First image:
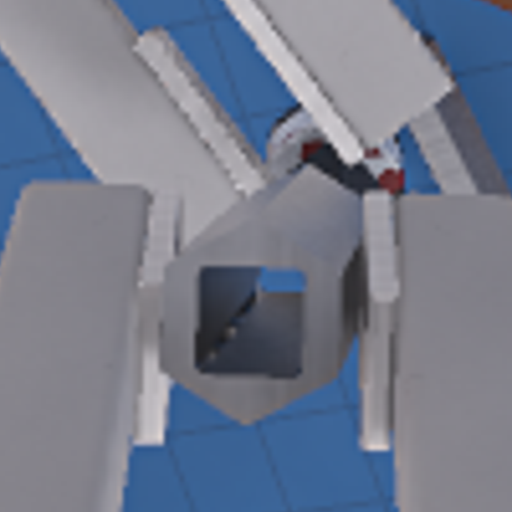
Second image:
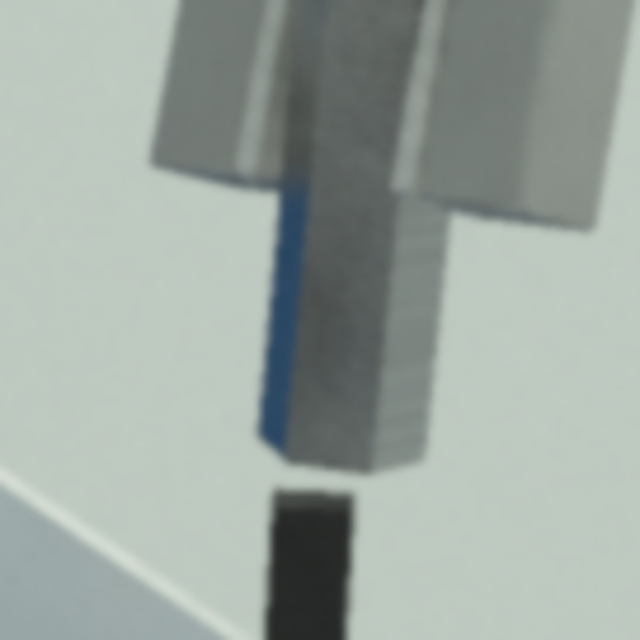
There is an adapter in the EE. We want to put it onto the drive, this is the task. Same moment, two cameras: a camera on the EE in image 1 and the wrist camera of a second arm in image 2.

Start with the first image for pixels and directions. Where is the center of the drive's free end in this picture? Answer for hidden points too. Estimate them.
(333, 238)
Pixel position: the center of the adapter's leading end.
(304, 247)
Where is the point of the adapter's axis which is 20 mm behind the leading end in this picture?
(281, 279)
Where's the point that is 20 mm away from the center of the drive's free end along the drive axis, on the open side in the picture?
(332, 277)
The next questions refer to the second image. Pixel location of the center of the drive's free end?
(313, 499)
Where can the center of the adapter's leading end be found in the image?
(340, 451)
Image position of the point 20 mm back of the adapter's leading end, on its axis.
(366, 189)
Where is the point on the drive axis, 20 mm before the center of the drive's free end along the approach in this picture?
(328, 236)
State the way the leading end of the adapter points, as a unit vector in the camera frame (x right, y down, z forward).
[-0.10, 0.98, 0.18]
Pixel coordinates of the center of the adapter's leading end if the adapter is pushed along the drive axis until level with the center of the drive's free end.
(337, 504)
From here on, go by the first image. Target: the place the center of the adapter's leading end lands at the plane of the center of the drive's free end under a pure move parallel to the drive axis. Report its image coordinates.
(305, 240)
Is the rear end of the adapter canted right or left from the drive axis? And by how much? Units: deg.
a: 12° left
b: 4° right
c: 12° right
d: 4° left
d
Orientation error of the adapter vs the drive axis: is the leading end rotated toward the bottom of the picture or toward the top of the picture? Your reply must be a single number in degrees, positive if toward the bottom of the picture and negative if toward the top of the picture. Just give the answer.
2
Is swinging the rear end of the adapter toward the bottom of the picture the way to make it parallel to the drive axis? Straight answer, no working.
yes
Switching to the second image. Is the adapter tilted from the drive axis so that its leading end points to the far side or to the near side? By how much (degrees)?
4° to the far side
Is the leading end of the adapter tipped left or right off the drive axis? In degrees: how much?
2° left
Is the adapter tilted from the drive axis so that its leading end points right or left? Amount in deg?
2° left
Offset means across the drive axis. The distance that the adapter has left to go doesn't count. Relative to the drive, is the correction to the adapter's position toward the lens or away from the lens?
Away from the lens
